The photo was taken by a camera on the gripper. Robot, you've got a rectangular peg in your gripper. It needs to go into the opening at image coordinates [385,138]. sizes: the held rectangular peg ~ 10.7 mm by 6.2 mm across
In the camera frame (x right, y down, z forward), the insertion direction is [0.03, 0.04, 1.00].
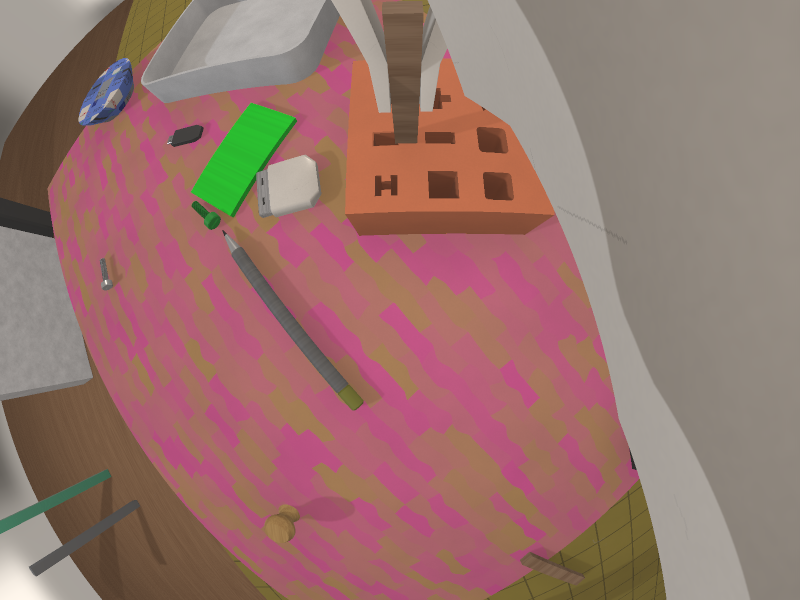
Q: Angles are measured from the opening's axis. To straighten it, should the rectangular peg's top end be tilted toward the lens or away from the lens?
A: Away from the lens, 3 degrees.
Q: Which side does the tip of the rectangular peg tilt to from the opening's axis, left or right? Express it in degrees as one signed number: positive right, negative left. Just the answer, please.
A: 0
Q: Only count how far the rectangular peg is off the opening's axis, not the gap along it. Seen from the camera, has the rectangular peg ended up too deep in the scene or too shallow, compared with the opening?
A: Too shallow
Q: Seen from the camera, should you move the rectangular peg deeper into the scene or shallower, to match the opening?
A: Deeper
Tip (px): [406, 138]
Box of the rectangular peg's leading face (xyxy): [395, 132, 417, 143]
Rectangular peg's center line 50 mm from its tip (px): [404, 74]
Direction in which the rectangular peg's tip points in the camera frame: [0.03, -0.03, 1.00]
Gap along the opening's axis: 0.27 cm
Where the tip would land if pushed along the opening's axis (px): [406, 140]
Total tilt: 4°
